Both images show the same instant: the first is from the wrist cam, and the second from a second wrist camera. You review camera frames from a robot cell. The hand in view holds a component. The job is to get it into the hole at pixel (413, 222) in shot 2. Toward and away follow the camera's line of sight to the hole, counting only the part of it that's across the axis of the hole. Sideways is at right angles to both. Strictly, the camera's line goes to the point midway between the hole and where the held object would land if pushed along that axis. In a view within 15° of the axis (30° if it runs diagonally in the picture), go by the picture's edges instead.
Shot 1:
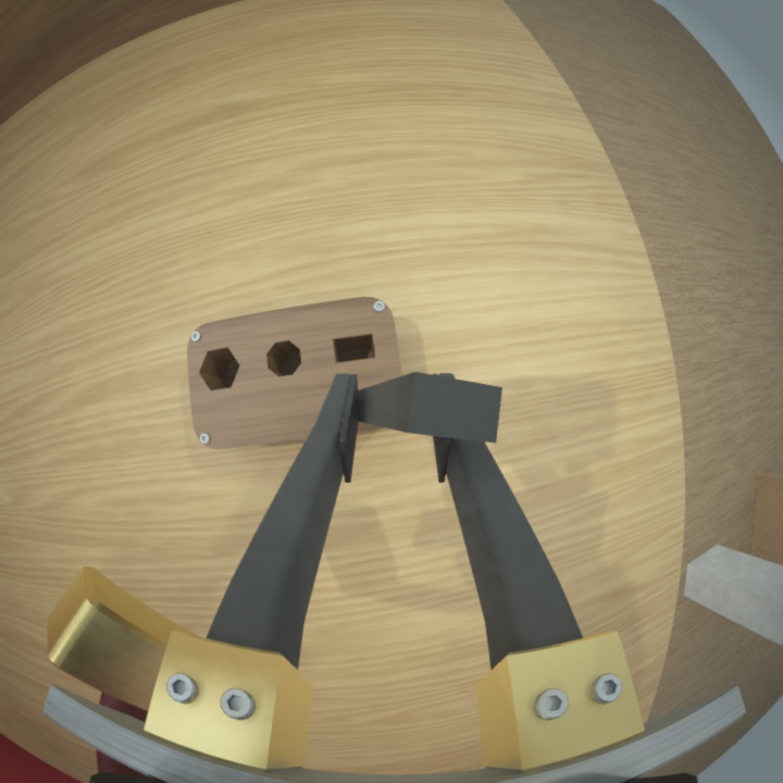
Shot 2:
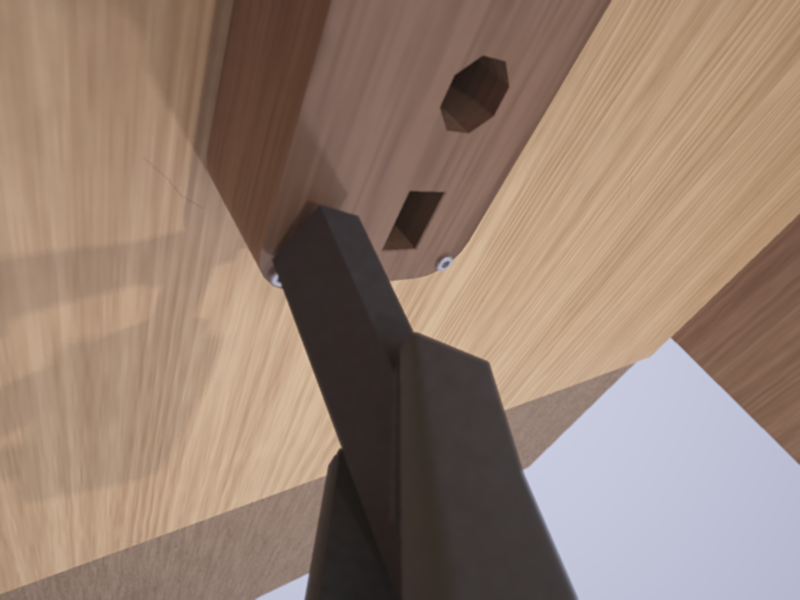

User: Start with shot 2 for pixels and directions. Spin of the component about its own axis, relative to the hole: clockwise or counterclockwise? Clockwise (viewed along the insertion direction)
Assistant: clockwise
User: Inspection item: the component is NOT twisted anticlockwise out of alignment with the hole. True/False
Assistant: True
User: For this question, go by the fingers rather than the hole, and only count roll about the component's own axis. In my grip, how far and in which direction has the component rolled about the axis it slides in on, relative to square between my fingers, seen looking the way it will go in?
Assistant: 8° clockwise
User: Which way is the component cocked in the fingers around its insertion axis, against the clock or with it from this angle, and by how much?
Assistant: With the clock, 8°
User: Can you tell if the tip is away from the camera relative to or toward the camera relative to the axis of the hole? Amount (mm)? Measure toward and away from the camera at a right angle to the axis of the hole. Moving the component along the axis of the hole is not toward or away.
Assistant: toward, 17.4 mm
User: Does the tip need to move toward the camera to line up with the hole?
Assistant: no
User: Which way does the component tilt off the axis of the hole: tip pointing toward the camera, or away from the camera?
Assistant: toward
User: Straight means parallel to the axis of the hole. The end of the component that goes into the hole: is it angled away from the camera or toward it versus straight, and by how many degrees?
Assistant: Toward the camera, 5°
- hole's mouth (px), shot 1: (354, 348)
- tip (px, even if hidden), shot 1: (365, 408)
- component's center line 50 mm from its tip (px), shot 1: (398, 408)
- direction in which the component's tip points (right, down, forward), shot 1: [-0.24, 0.05, 0.97]
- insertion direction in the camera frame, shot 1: [-0.07, 0.06, 1.00]
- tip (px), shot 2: (314, 237)
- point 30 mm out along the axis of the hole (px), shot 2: (492, 321)
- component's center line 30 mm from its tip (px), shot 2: (373, 375)
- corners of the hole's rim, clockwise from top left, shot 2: (410, 191), (445, 192), (415, 249), (382, 251)
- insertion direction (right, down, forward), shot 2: [-0.50, -0.71, 0.50]
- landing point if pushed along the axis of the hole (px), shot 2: (310, 230)
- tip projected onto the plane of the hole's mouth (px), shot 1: (365, 408)
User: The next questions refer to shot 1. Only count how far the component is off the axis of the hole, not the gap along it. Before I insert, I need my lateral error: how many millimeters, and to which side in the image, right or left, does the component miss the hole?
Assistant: 4.9 mm, right
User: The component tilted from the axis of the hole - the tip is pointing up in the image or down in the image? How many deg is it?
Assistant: up, 1°
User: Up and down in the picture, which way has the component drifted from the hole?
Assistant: Down
